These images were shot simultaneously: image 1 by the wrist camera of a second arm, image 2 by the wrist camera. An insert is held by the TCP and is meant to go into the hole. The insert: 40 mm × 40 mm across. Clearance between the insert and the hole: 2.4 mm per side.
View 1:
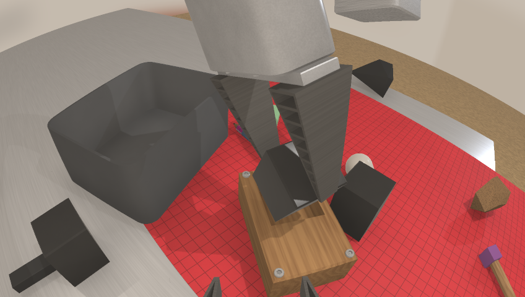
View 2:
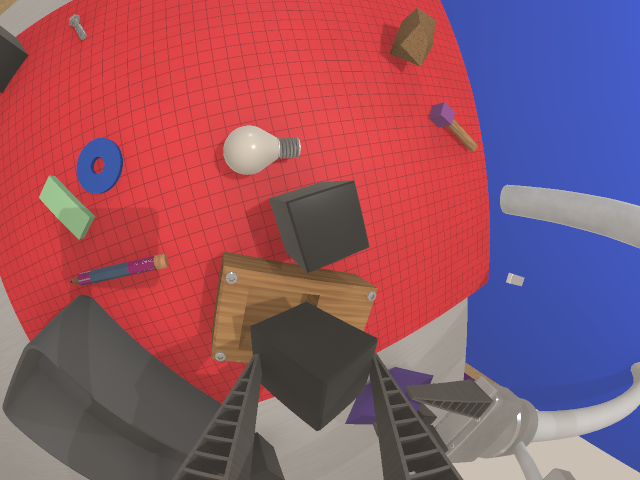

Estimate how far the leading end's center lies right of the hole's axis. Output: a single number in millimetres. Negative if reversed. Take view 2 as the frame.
-3.6
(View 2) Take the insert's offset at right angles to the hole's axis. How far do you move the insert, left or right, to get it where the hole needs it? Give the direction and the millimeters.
3.6 mm right
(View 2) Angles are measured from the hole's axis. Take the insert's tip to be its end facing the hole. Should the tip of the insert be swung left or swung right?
It should be swung right.
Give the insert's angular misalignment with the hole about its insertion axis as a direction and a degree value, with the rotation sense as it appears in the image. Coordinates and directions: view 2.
anticlockwise 15 deg
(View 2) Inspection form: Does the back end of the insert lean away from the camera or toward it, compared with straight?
The back end leans 14° away from the camera.
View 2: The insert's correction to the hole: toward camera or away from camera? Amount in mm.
Toward camera, 3.4 mm.
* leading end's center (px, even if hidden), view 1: [285, 188]
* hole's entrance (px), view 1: [289, 198]
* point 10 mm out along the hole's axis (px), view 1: [291, 190]
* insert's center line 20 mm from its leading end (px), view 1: [293, 181]
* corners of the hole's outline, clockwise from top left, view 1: [256, 183], [304, 175], [324, 214], [271, 225]
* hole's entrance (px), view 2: [278, 323]
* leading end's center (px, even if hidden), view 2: [279, 339]
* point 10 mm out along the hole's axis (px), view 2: [282, 331]
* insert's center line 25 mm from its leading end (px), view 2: [309, 361]
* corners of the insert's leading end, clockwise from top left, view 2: [250, 325], [303, 302], [301, 349], [255, 375]
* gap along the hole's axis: 12.0 mm
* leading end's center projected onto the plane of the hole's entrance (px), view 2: [275, 329]
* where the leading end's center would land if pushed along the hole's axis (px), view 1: [283, 198]
